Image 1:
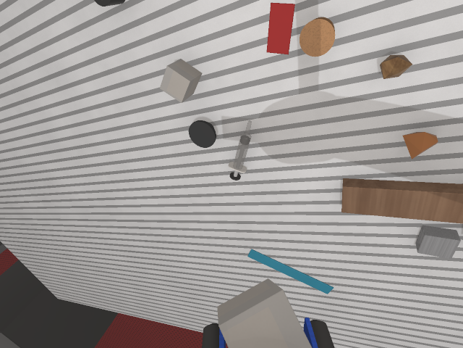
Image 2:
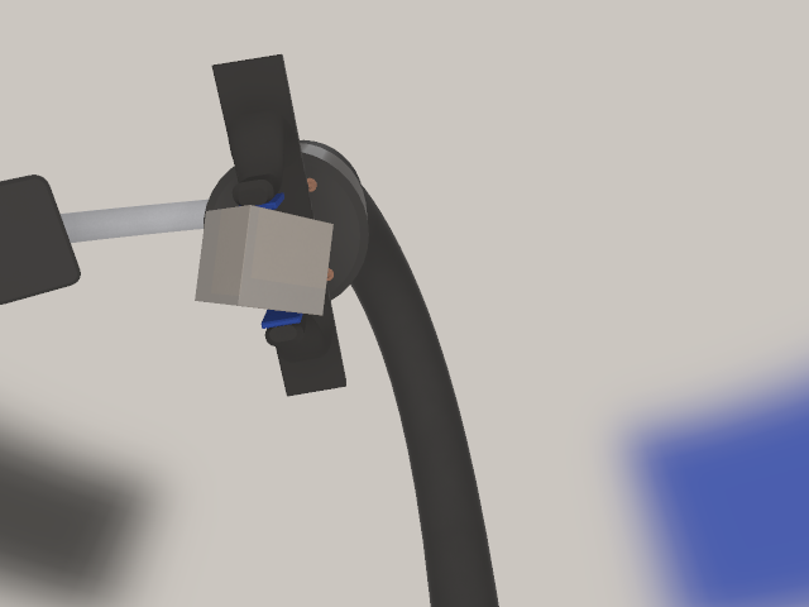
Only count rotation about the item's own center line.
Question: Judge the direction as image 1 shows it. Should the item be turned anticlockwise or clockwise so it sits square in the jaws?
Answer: clockwise

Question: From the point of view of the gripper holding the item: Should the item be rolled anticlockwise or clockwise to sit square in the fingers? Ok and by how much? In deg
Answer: clockwise, 24.3°
